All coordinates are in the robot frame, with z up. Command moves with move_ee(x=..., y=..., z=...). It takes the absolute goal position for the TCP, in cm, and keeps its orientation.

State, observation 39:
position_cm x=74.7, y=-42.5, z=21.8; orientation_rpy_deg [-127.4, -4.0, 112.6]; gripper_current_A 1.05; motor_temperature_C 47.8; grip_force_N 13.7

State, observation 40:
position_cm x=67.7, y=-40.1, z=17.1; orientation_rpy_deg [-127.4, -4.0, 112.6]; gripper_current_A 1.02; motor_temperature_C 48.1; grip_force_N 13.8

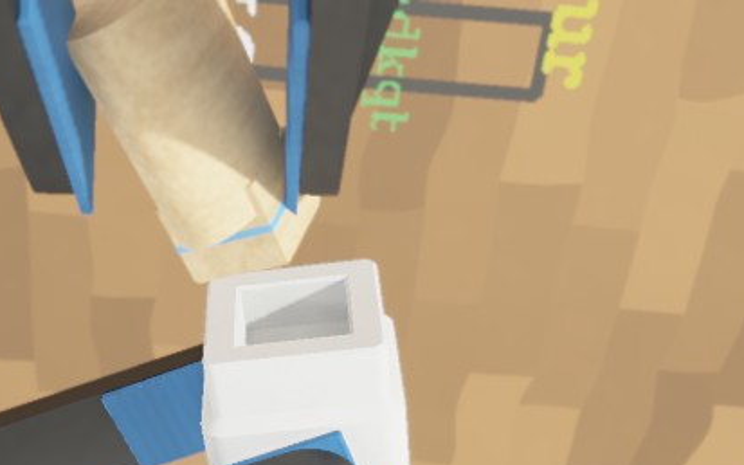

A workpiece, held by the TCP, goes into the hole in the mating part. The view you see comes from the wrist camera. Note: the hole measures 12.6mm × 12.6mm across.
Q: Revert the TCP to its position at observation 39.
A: move_ee(x=74.7, y=-42.5, z=21.8)
